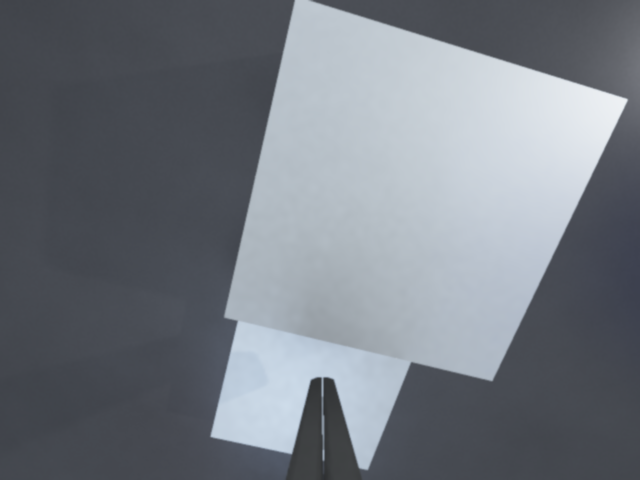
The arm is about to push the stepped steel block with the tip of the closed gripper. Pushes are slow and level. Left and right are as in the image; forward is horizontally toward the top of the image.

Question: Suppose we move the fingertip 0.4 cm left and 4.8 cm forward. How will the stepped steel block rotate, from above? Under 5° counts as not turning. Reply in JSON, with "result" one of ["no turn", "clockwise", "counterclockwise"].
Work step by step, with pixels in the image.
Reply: The push goes from [322, 390] to [304, 219].
In the image, it goes mostly up.
The center of mass is at [361, 244]. Projected to the push's height, it's at [365, 257].
The push's line passes left of the center of mass.
Pushing up, left of the center of mass, turns it clockwise.
Answer: {"result": "clockwise"}

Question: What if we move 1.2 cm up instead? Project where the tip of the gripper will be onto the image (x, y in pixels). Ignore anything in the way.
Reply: [322, 424]

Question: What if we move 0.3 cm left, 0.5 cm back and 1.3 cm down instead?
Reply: [312, 377]
